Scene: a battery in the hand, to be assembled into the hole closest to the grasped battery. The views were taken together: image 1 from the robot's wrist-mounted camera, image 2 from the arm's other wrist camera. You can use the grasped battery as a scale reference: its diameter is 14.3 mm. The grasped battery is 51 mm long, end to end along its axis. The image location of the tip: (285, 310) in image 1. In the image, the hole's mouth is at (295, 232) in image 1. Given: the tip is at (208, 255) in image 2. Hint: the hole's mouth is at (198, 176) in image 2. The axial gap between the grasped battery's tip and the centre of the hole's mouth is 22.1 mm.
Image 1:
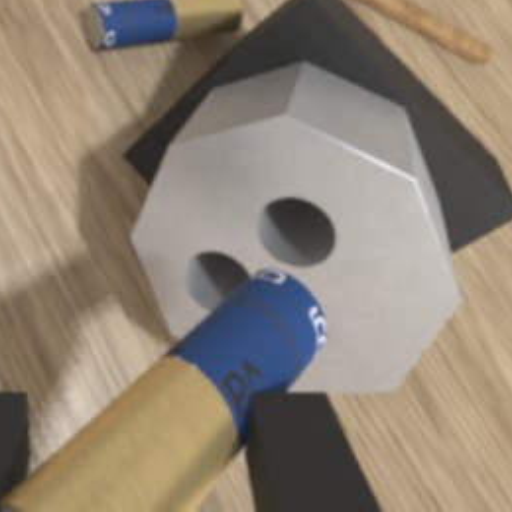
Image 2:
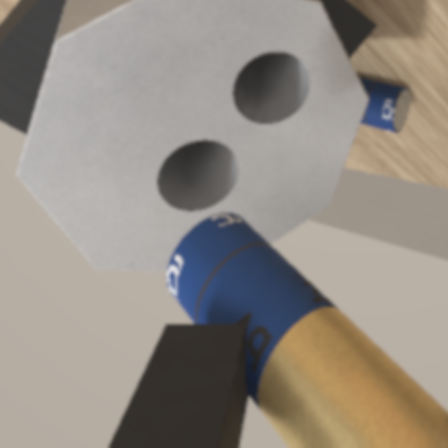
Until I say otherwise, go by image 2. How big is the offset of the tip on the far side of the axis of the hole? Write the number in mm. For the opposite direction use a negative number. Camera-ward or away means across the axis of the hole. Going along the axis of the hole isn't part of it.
-1

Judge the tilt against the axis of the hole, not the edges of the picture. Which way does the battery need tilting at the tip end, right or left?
Right

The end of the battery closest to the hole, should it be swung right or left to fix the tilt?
It should be swung right.

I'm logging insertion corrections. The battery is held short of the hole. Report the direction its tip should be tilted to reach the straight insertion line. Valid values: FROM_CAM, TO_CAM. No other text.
FROM_CAM

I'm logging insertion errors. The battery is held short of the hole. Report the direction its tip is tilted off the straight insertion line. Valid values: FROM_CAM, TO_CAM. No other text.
TO_CAM
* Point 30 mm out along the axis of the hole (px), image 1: (272, 341)
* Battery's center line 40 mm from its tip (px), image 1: (107, 499)
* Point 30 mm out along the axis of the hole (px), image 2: (222, 293)
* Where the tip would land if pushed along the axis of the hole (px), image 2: (193, 175)
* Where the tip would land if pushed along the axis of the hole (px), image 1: (299, 235)
